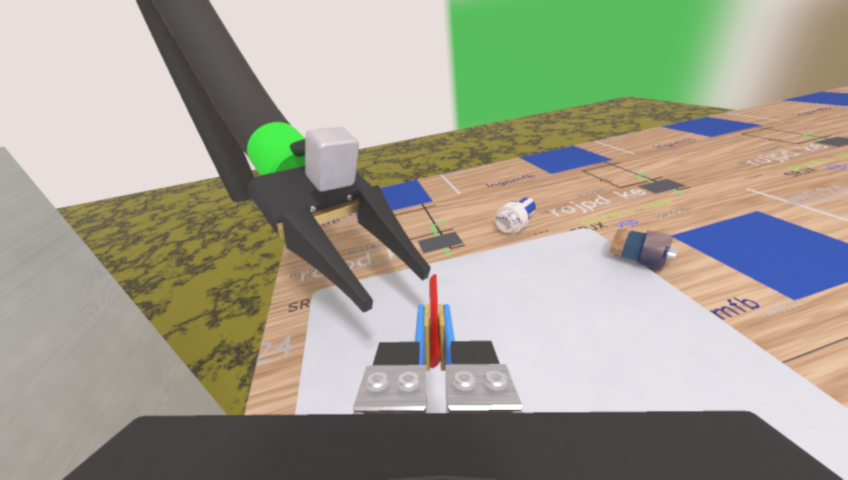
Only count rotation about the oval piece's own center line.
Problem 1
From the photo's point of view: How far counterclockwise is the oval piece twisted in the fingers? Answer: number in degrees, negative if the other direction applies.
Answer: -28

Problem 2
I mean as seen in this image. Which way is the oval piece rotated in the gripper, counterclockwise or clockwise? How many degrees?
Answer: 28 degrees clockwise

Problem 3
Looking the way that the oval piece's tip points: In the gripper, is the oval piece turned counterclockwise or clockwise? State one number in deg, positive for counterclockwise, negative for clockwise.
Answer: -28

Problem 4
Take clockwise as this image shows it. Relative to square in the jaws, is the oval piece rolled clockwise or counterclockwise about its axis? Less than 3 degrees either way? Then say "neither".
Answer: clockwise
